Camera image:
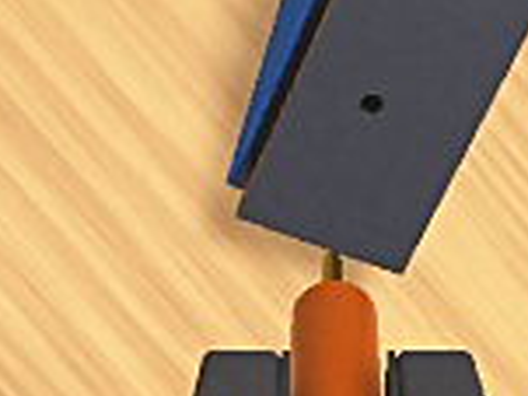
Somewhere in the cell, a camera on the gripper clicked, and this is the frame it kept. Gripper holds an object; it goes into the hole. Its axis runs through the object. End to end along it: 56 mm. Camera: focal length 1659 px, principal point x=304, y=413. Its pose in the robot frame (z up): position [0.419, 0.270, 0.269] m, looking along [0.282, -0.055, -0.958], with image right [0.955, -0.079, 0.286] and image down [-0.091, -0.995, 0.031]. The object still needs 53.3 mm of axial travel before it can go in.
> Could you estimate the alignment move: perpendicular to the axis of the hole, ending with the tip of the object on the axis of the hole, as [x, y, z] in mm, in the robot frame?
[11.1, -4.2, 0.2]
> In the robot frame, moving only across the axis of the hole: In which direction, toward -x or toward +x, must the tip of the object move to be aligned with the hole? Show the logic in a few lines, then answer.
Move to the right ≈ 9.8 mm, along [0.93, 0.15, 0.33]
Move further from the camera ≈ 6.7 mm, along [0.30, -0.84, -0.45]
x: 9.8 × 0.93 + 6.7 × 0.3 = 11.1 mm
=> +x
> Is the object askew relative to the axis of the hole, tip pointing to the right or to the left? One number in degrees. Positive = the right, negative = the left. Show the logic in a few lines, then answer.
Tip at x=332, y=249
30 mm back along its center line: x=335, y=373
If it were straight, that would be at x=356, y=379
The difference has a component of 18.5 px to the left
At about 9.06 px/mm, that's 18.5 / 9.06 = 2.0 mm
Its back end leans asin(2.0 / 30) = 4° that way, so its tip points to the right
=> 4
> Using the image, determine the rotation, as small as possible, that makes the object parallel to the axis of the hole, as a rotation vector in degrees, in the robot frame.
[1, 4, 3]
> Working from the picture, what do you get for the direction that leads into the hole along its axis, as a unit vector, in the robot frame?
[0.21, 0.52, -0.83]
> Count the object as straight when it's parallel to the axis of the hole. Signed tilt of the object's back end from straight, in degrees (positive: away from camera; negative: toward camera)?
-3°
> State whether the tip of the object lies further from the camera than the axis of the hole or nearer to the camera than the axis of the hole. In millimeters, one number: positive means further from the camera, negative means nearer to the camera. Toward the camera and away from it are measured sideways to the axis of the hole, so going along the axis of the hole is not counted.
-6.7
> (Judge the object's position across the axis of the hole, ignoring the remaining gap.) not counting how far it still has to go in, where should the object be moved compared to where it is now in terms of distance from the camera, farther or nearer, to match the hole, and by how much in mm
farther, 6.7 mm
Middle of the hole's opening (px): x=371, y=105
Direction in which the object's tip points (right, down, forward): [0.00, -0.54, 0.84]
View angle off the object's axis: 27°
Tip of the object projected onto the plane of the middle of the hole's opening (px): x=300, y=80
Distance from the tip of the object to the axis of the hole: 11.9 mm
